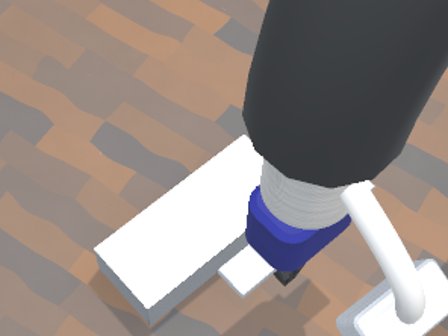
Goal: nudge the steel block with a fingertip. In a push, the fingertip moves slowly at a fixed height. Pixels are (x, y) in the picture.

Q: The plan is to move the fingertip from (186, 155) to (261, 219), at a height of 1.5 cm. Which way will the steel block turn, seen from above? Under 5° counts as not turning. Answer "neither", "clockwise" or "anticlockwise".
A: clockwise
